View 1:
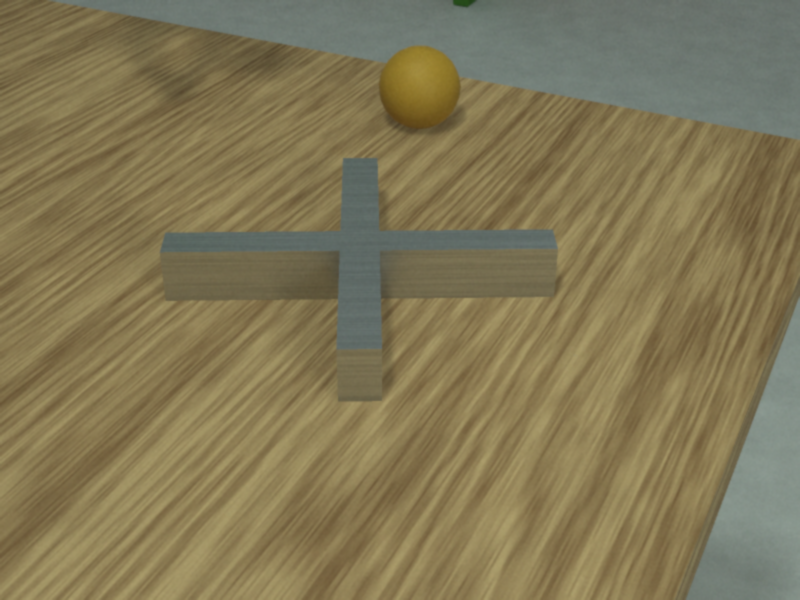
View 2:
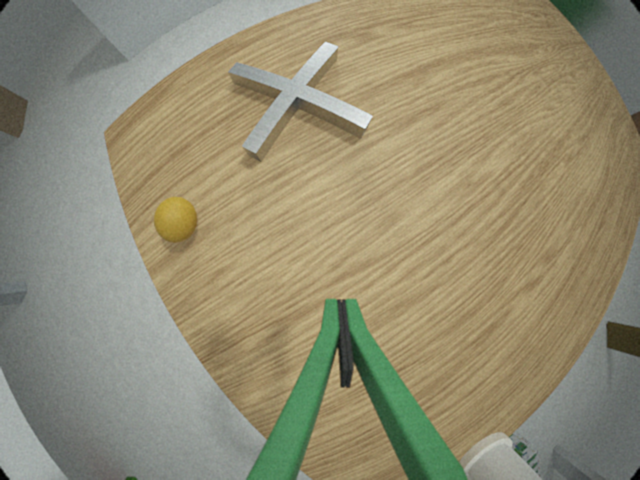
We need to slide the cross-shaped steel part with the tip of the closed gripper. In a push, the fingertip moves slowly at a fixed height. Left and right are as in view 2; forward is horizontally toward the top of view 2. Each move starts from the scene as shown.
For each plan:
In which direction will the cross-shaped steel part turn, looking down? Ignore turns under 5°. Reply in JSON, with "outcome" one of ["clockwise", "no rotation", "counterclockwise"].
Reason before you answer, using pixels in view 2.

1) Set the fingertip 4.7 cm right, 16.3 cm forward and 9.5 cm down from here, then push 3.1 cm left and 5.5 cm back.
Center of mass: (295, 94)
Path: (376, 108) to (347, 157)
Looking along the push, its line passes 7.8 cm left of the center of mass.
Pushing on the left turns it clockwise.
Answer: {"outcome": "clockwise"}

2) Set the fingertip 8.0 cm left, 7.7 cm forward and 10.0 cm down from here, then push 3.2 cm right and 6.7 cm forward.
Center of mass: (295, 94)
Path: (241, 194) to (278, 126)
Looking along the push, its line passes 0.2 cm right of the center of mass.
That leaves almost no lever to turn it.
Answer: {"outcome": "no rotation"}

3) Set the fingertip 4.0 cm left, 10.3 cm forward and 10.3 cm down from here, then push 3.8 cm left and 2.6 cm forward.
Center of mass: (295, 94)
Path: (285, 166) to (247, 143)
Looking along the push, its line passes 6.8 cm left of the center of mass.
Pushing on the left turns it clockwise.
Answer: {"outcome": "clockwise"}
